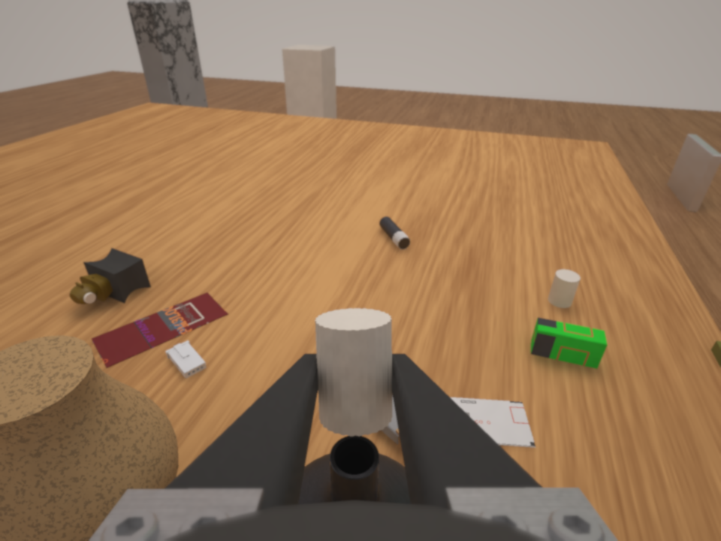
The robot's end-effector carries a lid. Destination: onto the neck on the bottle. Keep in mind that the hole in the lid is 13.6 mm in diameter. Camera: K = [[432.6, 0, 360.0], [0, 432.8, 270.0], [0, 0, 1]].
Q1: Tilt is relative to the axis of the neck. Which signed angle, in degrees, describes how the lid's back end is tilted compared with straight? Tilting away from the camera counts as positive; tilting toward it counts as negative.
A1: +23°

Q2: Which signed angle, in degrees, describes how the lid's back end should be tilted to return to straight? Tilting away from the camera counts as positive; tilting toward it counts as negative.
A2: -23°

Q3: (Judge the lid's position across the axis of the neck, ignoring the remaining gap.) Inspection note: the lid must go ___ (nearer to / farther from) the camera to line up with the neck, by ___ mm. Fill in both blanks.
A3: Nearer to, 6.3 mm

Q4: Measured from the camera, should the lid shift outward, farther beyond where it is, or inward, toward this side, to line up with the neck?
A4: Inward

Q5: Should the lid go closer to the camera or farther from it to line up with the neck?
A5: Closer

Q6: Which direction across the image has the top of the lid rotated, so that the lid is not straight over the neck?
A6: Left

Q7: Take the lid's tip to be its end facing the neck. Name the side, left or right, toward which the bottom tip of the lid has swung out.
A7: right

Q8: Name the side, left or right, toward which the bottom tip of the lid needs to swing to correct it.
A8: left
